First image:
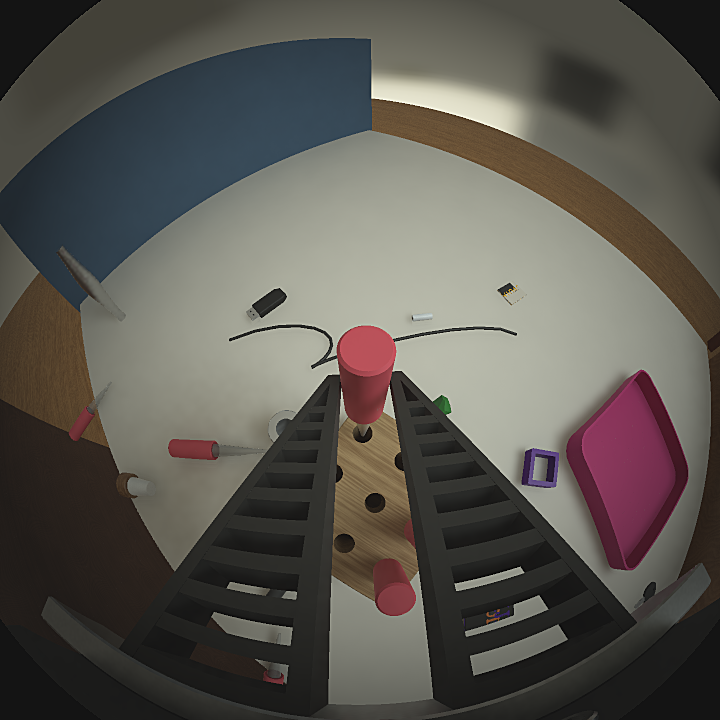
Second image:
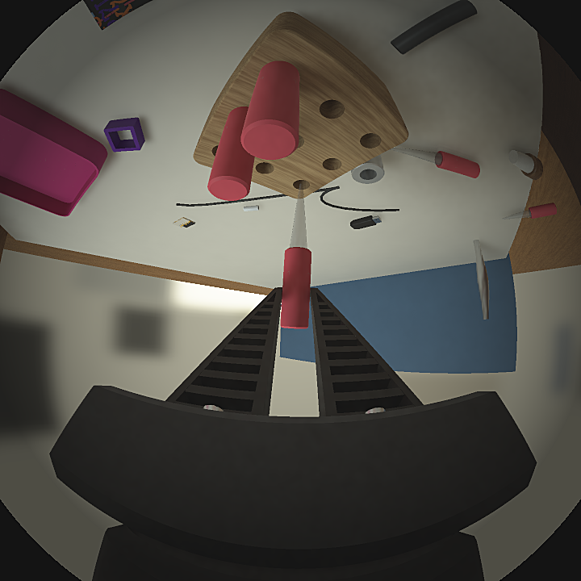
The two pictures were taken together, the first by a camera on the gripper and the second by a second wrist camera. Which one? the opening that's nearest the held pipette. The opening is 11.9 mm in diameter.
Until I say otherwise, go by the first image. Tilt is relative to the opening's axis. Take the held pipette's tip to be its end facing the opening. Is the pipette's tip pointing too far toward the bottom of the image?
Yes

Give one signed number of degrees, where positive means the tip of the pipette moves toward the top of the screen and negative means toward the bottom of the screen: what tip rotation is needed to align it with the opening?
2

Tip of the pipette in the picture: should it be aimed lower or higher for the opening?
higher
